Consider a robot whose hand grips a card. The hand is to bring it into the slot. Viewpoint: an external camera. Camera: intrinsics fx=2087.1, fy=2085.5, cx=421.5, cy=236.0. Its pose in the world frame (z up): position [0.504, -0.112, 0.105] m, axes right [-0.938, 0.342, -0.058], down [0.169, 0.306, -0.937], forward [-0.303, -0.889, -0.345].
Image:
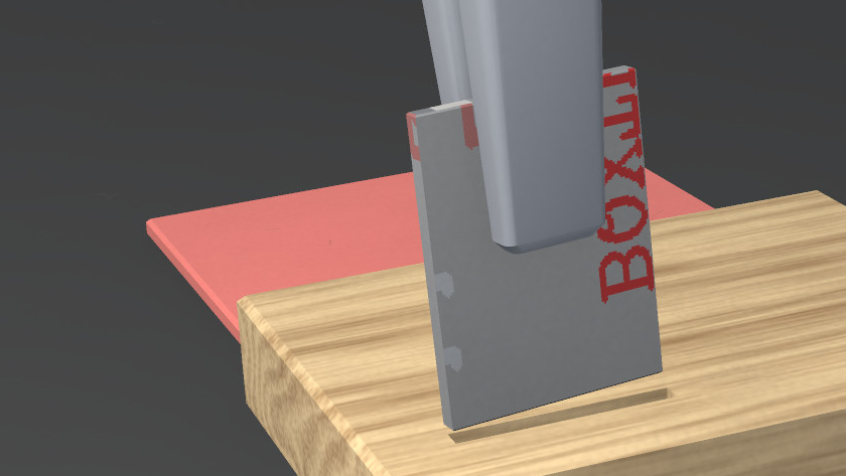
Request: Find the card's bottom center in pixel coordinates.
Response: (555, 398)
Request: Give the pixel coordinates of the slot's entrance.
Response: (563, 415)
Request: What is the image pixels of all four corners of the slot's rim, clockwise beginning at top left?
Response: (447, 434), (667, 387), (677, 396), (455, 443)
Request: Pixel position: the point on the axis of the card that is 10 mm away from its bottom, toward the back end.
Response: (545, 305)
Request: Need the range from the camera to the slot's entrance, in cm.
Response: 21.2 cm
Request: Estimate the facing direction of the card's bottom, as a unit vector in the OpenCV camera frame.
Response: [0.12, 0.95, 0.28]
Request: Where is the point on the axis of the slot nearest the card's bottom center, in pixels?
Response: (563, 396)
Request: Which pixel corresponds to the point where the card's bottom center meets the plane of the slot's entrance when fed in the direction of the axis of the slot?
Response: (556, 417)
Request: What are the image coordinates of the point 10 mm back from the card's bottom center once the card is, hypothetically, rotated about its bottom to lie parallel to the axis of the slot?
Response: (551, 307)
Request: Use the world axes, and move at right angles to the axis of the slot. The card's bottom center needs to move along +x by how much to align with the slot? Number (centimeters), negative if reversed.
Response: -0.1
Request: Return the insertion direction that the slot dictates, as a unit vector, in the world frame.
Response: [0.00, 0.00, -1.00]
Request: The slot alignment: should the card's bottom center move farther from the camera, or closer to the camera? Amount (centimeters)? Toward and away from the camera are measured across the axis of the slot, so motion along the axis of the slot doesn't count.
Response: 0.1 cm farther
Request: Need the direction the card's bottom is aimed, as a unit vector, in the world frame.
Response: [-0.03, 0.08, -1.00]
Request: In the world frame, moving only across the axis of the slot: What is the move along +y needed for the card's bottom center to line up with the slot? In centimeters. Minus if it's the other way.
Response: 0.0
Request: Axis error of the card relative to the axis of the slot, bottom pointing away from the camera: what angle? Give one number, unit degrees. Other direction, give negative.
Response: -4
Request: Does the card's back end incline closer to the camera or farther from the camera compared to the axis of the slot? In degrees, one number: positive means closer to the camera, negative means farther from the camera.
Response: -4
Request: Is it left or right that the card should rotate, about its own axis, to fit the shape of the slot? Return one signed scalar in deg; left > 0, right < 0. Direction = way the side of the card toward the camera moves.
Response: 5
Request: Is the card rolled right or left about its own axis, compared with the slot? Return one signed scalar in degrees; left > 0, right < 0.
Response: -5
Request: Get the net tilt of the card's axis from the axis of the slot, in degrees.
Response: 5
